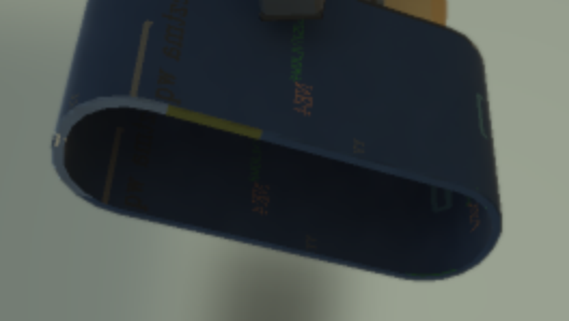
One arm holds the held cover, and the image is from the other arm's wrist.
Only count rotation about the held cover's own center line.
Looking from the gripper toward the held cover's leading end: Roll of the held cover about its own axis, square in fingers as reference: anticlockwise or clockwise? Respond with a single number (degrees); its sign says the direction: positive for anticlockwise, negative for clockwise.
25
